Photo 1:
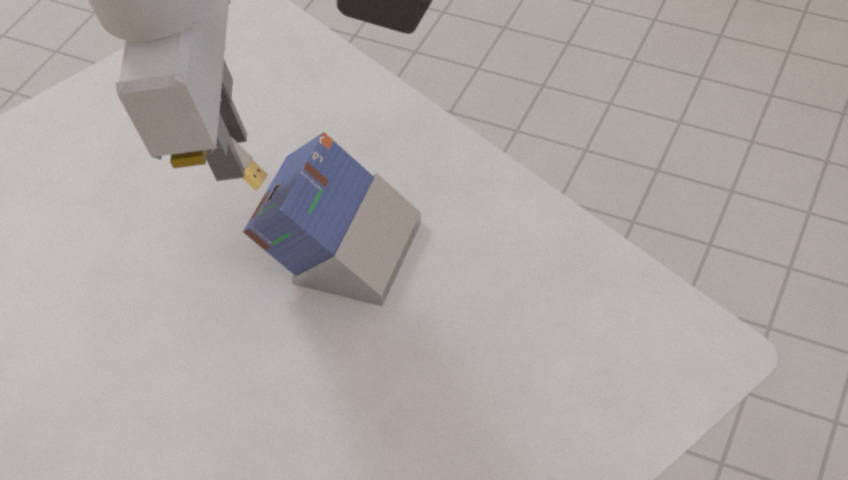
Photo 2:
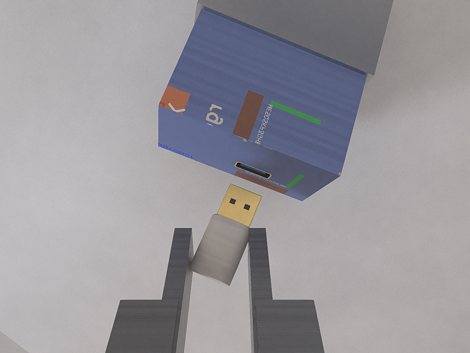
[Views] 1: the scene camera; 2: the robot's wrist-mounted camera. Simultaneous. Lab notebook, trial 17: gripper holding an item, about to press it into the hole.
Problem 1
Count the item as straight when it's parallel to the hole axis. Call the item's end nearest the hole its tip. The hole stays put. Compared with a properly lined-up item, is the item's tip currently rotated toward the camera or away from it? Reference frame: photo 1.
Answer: The tip is rotated 3° toward the camera.
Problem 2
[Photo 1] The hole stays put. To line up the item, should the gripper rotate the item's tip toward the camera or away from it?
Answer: Rotate the tip 3° away from the camera.
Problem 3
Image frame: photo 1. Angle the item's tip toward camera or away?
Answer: away
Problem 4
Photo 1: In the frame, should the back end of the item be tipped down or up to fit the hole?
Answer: down
